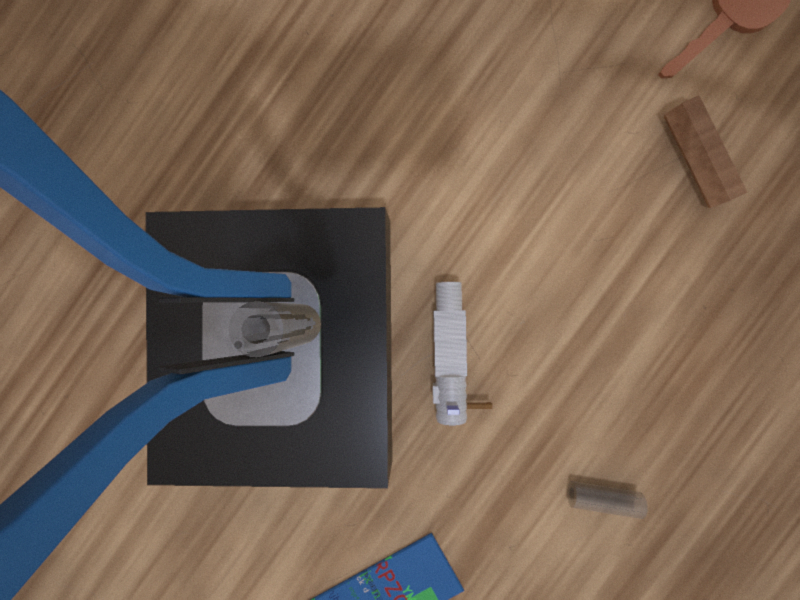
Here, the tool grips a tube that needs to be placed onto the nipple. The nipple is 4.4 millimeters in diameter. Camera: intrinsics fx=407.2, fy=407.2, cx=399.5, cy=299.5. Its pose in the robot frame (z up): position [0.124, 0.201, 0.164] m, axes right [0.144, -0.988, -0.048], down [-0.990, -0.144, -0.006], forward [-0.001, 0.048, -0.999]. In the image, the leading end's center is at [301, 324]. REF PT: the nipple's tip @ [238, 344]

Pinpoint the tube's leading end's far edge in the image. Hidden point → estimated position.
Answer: [281, 328]

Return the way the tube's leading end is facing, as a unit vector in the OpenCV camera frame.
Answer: [0.05, 0.03, 1.00]

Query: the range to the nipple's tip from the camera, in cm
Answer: 11.8 cm

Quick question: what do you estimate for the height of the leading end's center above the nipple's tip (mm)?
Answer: 15.0

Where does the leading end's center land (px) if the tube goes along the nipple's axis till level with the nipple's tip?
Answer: [317, 321]

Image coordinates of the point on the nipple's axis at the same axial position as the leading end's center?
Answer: [209, 351]

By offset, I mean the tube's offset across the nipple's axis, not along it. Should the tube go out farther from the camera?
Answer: Yes

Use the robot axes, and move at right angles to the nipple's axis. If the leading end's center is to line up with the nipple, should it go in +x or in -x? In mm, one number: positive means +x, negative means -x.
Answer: -9.4

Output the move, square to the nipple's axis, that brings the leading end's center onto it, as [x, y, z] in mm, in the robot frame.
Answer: [-9.4, 20.4, 0.0]

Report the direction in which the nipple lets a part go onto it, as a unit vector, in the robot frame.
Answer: [0.00, 0.00, -1.00]

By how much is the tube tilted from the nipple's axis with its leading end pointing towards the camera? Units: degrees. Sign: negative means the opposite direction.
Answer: 0

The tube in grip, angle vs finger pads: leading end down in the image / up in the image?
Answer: down

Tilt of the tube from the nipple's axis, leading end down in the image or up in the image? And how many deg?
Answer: 1° down
